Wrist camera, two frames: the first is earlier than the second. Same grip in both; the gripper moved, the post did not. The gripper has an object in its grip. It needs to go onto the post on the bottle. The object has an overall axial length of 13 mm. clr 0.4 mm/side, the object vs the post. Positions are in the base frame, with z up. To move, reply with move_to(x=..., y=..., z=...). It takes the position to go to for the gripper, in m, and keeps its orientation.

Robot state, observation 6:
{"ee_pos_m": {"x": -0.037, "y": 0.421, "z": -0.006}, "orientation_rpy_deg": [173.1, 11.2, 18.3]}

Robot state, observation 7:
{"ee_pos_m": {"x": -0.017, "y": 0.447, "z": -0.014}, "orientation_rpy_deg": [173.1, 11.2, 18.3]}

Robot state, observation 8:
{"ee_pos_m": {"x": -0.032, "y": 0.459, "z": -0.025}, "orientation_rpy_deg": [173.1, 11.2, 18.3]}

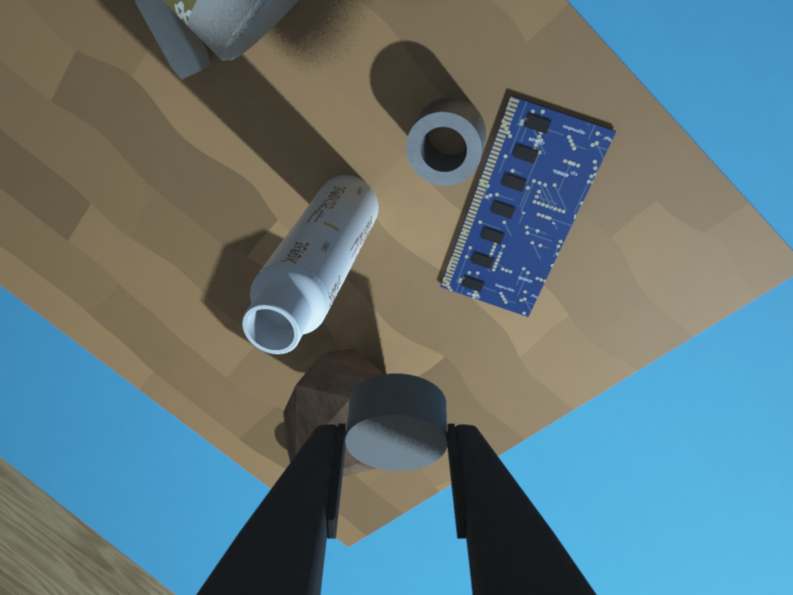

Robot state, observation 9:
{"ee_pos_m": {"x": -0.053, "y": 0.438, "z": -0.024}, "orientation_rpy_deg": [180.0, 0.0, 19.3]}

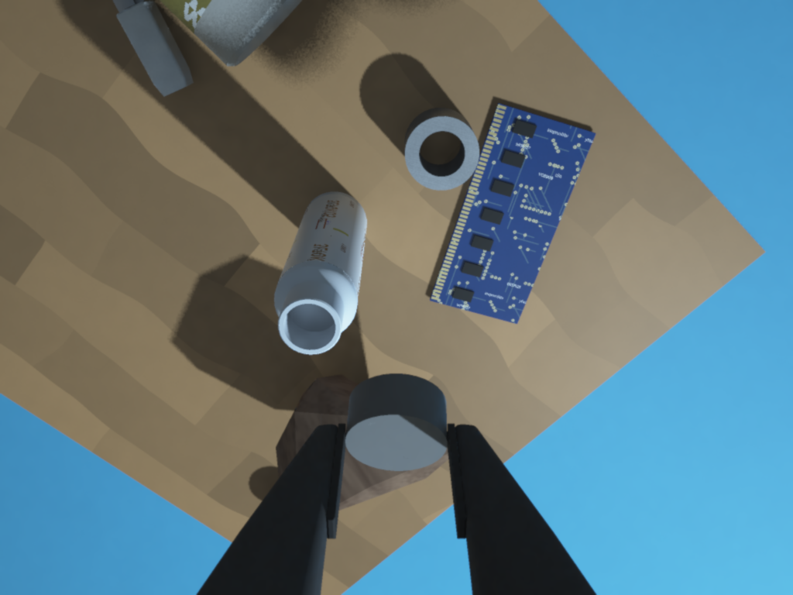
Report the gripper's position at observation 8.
{"x": -0.032, "y": 0.459, "z": -0.025}
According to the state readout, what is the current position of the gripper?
{"x": -0.053, "y": 0.438, "z": -0.024}
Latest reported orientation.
[180.0, 0.0, 19.3]
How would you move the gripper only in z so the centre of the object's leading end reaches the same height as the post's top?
move_to(x=-0.053, y=0.438, z=-0.071)
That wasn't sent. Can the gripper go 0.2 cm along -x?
move_to(x=-0.055, y=0.438, z=-0.024)
